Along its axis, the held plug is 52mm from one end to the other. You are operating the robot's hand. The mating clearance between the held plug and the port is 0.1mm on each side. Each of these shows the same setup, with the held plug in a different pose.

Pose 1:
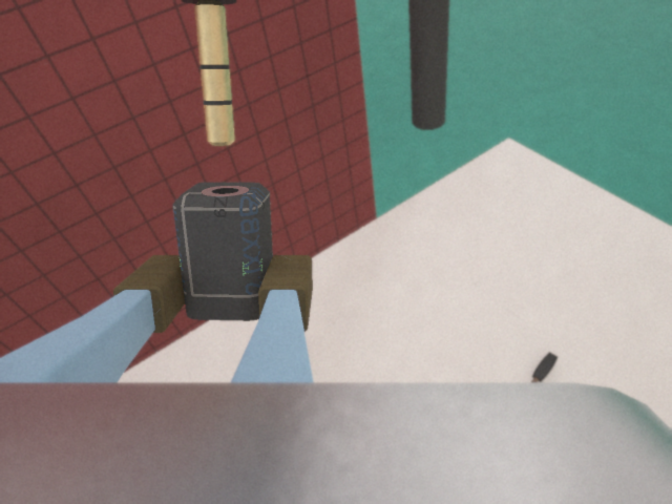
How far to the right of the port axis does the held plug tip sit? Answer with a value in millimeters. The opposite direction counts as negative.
0
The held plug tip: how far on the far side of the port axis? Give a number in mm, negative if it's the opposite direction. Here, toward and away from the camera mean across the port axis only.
0
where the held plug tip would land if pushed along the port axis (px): (225, 191)

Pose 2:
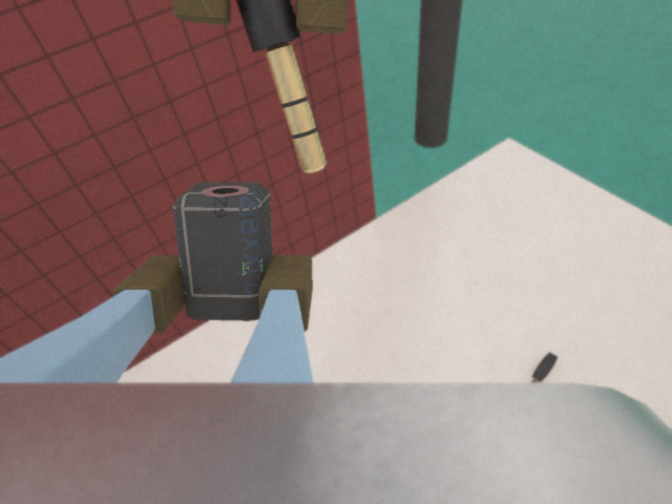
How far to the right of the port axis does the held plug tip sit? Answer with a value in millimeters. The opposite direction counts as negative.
+22
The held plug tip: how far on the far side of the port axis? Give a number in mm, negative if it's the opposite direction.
+3
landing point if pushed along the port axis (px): (315, 185)

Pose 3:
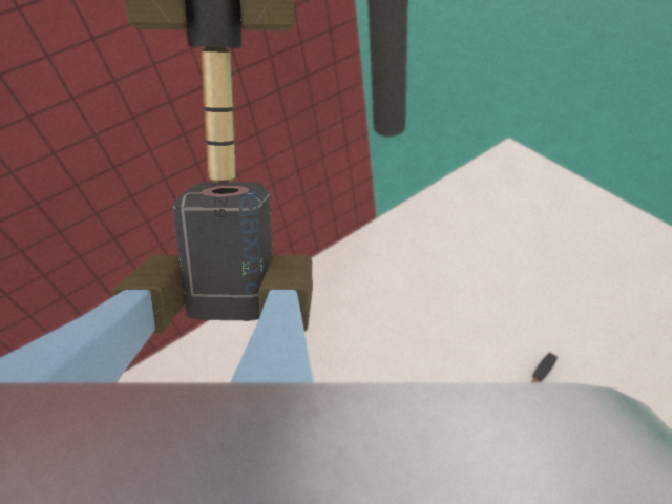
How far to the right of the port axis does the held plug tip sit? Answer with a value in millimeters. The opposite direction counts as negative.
-1
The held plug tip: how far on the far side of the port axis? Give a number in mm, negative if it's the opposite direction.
+2
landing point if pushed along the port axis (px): (222, 189)

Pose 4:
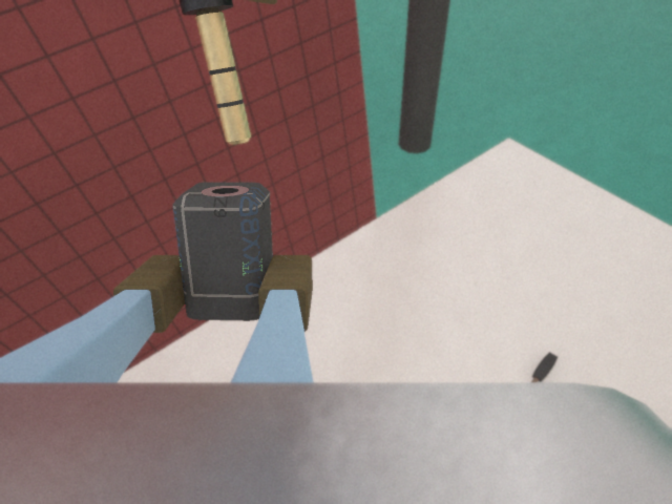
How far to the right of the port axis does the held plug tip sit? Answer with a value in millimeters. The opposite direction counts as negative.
+4
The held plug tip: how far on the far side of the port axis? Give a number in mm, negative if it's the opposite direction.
+7
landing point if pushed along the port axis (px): (242, 184)

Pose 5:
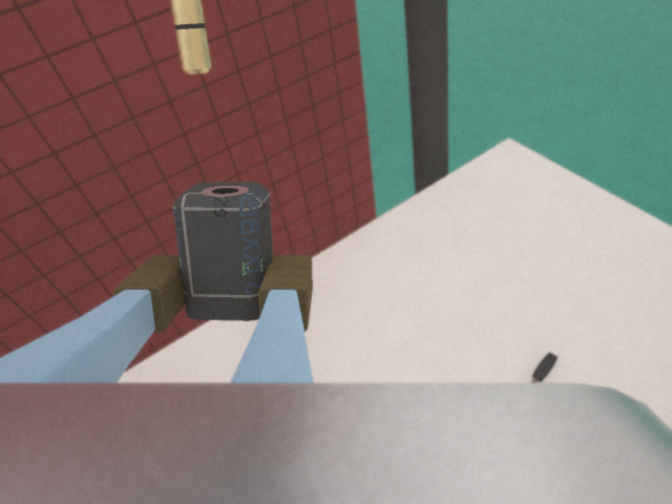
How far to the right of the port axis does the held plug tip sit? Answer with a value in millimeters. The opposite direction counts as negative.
-4
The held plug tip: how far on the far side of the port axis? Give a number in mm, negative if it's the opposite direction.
+2
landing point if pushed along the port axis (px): (209, 189)

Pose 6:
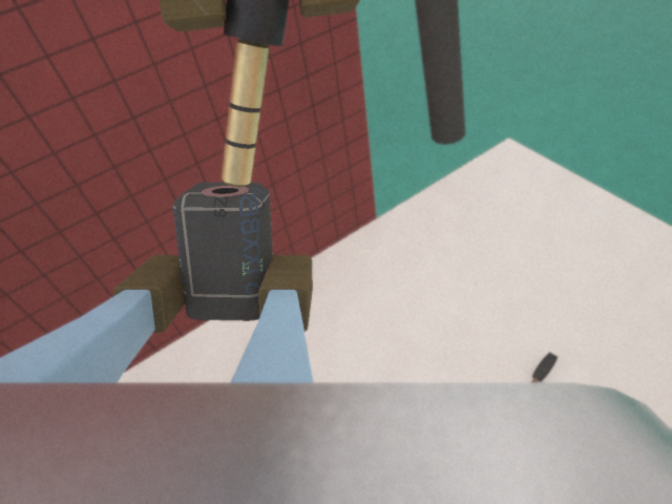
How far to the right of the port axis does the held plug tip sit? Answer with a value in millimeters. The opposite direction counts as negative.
+2
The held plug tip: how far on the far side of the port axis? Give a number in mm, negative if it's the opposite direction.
-10
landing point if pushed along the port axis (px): (236, 200)

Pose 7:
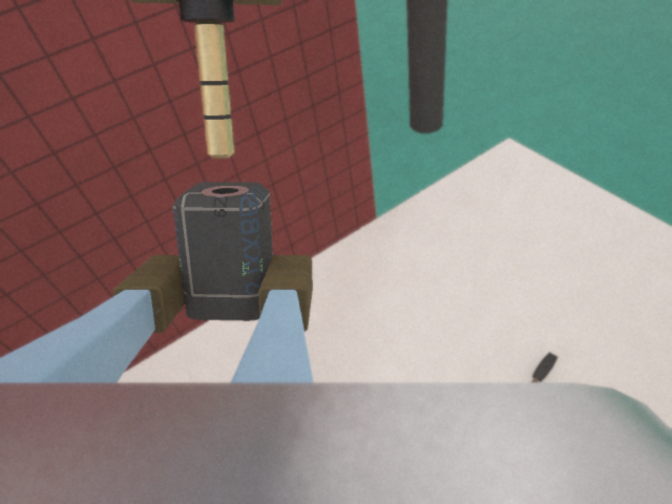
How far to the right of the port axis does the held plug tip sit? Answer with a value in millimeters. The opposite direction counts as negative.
0
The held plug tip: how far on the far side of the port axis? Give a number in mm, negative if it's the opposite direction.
+3
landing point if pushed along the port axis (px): (223, 187)
